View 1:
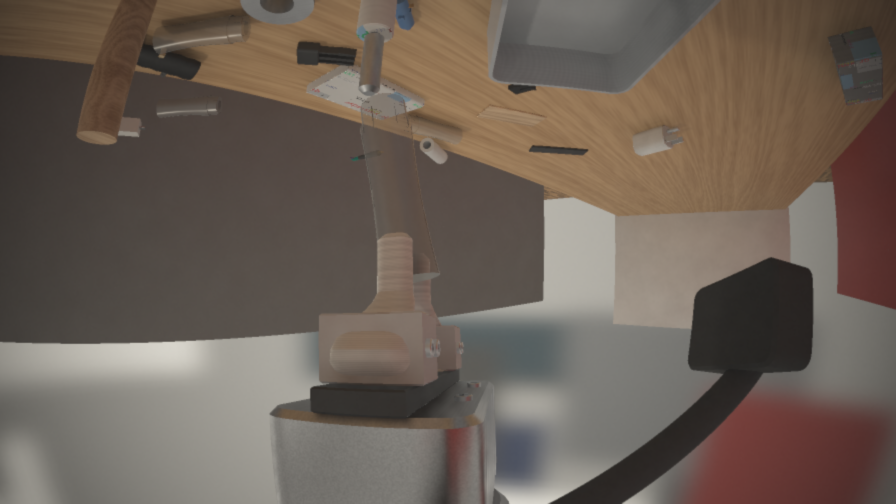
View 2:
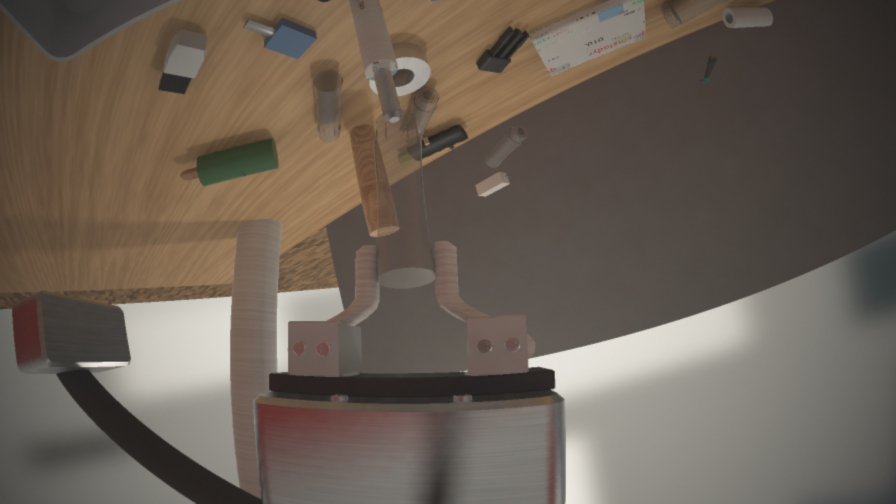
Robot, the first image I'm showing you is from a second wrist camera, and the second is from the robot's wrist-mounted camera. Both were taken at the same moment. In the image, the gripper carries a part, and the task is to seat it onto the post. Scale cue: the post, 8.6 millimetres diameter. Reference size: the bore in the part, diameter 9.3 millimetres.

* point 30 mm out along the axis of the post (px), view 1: x=363, y=164
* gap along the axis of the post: 5.9 mm
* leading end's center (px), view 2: x=396, y=123
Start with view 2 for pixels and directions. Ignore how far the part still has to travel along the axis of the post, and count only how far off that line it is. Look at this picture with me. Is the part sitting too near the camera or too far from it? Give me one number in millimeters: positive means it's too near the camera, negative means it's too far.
+6.2 mm
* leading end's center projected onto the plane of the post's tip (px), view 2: x=393, y=112
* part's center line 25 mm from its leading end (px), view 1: x=391, y=161
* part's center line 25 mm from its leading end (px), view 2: x=399, y=170
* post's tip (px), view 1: x=368, y=93
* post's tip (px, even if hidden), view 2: x=394, y=119
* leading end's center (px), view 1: x=382, y=106
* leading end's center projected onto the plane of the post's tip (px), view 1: x=383, y=92
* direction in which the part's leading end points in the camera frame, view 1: [-0.19, -0.96, 0.21]
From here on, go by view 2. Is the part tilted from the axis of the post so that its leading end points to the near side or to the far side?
far side
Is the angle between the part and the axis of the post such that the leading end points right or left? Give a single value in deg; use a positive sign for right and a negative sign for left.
8
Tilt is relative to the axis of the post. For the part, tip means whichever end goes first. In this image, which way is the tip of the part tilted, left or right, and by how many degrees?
Right, 8 degrees
